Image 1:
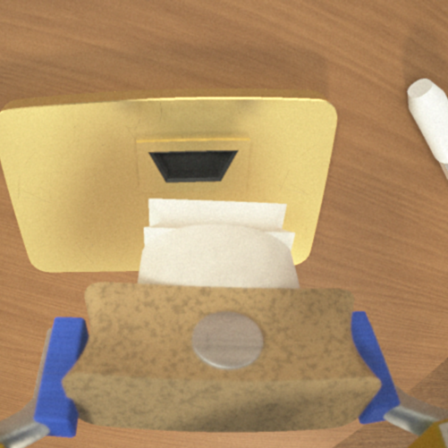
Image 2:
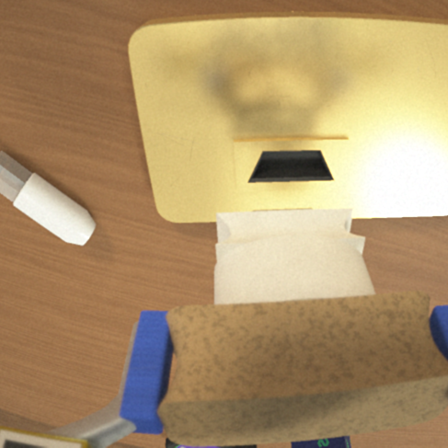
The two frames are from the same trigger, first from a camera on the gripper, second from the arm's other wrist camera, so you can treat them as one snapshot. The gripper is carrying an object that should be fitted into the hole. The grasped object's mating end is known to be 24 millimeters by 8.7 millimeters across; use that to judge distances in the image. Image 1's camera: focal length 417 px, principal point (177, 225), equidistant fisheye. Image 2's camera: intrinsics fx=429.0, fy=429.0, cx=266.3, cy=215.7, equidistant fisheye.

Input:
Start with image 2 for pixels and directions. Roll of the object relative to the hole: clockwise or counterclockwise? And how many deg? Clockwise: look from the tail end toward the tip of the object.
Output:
clockwise, 2°

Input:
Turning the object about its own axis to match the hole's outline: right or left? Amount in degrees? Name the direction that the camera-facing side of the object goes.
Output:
left, 2°

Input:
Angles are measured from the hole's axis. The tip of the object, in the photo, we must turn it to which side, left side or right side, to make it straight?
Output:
right

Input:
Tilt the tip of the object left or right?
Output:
Right

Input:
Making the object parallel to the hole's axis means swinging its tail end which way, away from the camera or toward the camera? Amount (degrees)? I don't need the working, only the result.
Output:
0°

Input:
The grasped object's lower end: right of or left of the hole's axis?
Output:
left

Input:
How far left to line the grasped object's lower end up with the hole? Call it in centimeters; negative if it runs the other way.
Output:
-0.4
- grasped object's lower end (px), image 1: (215, 213)
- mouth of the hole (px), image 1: (193, 166)
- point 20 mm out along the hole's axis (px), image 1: (197, 202)
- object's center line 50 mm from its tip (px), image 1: (222, 380)
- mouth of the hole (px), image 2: (291, 166)
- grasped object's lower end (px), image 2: (281, 221)
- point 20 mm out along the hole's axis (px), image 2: (296, 203)
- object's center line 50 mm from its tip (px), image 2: (311, 390)
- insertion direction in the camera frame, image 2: [-0.02, -0.61, 0.79]
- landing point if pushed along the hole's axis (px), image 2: (277, 168)
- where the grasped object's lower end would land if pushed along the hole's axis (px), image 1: (207, 164)

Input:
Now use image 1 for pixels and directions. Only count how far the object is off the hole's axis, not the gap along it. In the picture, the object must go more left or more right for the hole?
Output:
More left

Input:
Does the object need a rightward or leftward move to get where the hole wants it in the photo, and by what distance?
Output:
Leftward, 4 mm

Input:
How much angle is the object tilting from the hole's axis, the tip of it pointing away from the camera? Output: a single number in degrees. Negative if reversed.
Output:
1

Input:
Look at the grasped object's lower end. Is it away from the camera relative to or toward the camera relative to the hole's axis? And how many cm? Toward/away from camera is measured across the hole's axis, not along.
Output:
0.0 cm

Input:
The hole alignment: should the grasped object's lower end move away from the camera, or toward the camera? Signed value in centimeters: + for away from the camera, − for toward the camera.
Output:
0.0

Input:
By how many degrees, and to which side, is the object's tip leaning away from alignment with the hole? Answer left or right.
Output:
4 degrees, right
